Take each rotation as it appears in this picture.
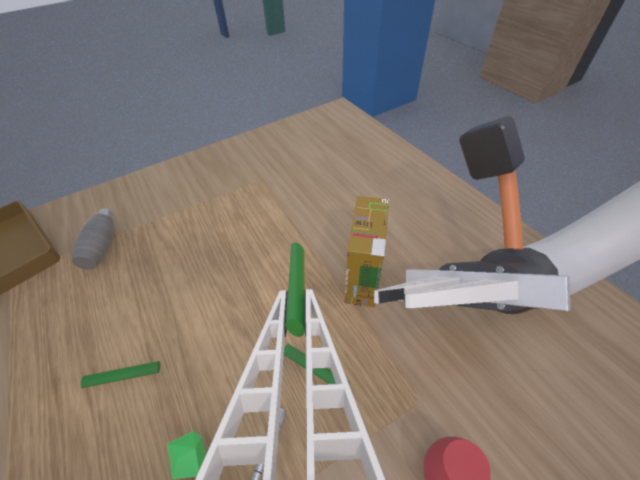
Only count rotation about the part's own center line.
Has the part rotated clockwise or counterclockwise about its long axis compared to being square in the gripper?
Counterclockwise
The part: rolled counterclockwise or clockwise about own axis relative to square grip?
Counterclockwise
